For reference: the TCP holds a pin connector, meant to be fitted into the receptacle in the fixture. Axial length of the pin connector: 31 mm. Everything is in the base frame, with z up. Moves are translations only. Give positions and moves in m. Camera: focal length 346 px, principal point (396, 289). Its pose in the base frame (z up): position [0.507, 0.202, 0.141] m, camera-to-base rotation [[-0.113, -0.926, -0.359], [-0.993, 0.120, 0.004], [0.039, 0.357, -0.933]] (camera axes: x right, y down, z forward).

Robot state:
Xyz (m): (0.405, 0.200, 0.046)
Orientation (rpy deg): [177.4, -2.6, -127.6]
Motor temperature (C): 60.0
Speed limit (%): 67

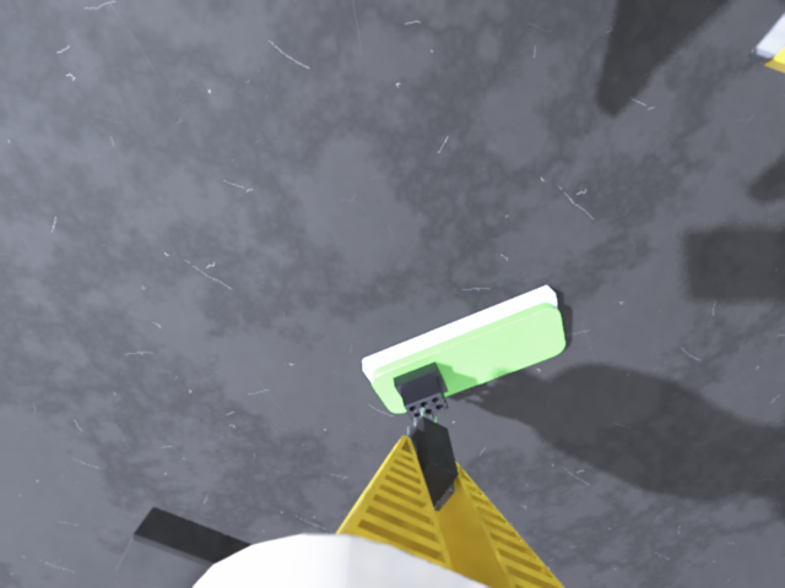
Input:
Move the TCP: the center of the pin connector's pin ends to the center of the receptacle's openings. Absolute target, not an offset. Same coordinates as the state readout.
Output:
(0.407, 0.197, 0.041)
